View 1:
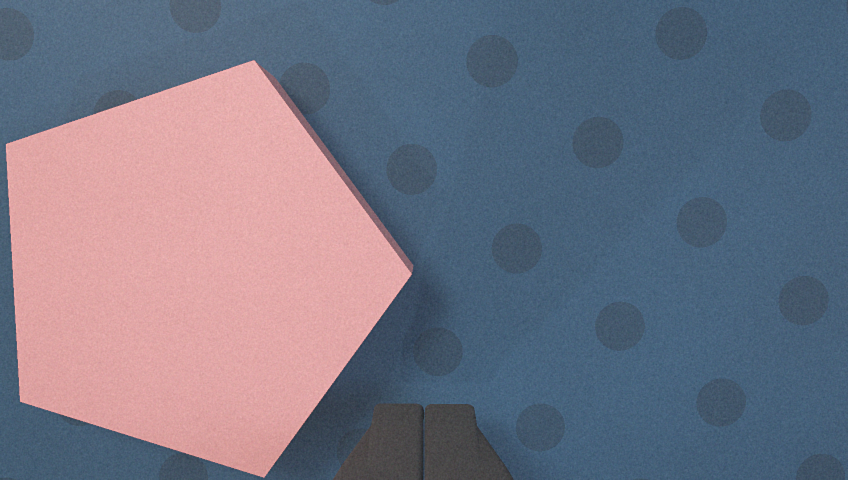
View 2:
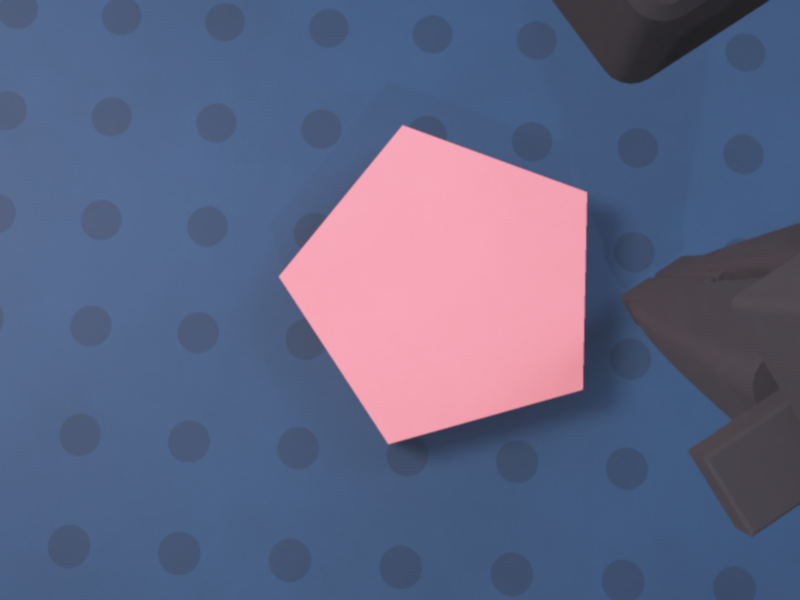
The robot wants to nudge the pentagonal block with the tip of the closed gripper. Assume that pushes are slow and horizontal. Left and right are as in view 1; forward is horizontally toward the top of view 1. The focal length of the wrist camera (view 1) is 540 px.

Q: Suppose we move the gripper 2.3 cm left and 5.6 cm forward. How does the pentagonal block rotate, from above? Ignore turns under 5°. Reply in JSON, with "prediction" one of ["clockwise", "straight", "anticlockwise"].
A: {"prediction": "anticlockwise"}

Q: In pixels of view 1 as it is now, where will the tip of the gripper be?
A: (312, 157)

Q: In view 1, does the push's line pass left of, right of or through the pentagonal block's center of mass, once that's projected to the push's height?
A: Right of it
